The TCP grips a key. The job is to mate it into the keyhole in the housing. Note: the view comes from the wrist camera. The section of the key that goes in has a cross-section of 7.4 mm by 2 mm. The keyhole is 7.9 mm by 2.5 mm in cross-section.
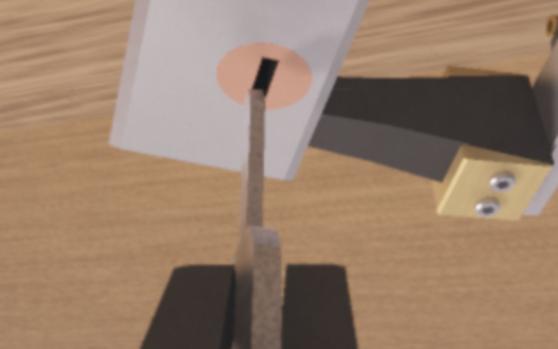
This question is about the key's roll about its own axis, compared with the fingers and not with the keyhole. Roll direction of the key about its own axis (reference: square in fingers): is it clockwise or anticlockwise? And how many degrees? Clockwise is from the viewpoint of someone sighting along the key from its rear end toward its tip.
16° clockwise

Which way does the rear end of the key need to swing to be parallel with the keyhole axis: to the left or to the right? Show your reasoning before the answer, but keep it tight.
Tip at (253, 93)
30 mm back along its center line: (247, 320)
If it were straight, that would be at (231, 293)
The difference has a component of 18.2 px to the right
At about 8.85 px/mm, that's 18.2 / 8.85 = 2.1 mm
Its rear end leans asin(2.1 / 30) = 4° that way, so its tip points to the left
Final answer: Left

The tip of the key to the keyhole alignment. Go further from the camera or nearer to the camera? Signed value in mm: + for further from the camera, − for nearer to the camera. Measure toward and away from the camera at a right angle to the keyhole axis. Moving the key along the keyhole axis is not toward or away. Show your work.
Tip at (253, 93), keyhole at (264, 77)
Gap along the axis ≈ 4.7 mm
Pushed straight in, it lands at (256, 69)
Its miss has a component of 7.5 px nearer to the camera
Scale that way ≈ 5.01 px/mm
Offset = 7.5 / 5.01 = 1.5 mm
Final answer: 1.5

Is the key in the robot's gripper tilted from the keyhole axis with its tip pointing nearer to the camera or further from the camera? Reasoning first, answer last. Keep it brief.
Tip at (253, 93)
30 mm back along its center line: (247, 320)
If it were straight, that would be at (231, 293)
The difference has a component of 34.0 px further from the camera
At about 4.55 px/mm, that's 34.0 / 4.55 = 7.5 mm
Its rear end leans asin(7.5 / 30) = 14° that way, so its tip points nearer to the camera
Final answer: Nearer
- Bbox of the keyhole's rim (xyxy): [249, 56, 279, 97]
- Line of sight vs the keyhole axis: 46°
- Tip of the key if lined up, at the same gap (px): (261, 101)
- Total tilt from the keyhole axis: 15°
